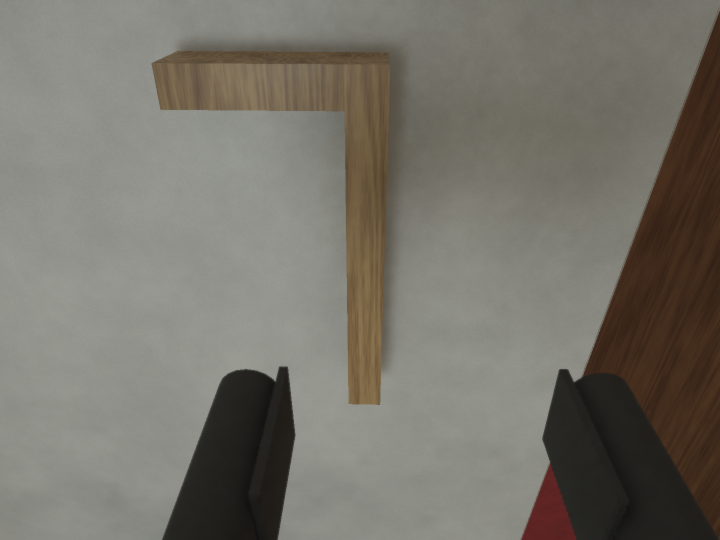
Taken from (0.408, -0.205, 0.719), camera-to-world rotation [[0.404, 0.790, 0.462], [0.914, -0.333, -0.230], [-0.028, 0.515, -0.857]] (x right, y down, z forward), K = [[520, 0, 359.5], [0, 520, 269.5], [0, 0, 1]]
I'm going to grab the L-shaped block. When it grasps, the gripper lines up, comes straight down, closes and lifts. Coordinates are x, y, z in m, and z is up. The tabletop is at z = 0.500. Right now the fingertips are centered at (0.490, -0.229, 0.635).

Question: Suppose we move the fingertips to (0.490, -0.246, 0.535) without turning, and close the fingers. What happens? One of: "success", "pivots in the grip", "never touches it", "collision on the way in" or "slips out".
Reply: never touches it

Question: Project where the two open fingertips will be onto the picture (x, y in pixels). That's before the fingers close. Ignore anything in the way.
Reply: (289, 226) and (433, 227)

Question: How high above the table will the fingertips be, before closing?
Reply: 0.035 m

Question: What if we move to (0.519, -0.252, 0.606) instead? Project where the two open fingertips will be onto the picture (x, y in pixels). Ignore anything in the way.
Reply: (281, 415) and (468, 418)

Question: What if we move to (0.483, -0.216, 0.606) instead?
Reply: (340, 287) and (562, 288)

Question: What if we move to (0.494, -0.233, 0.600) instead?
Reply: (301, 325) and (501, 326)

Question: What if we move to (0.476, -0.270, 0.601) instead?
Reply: (159, 319) and (359, 320)
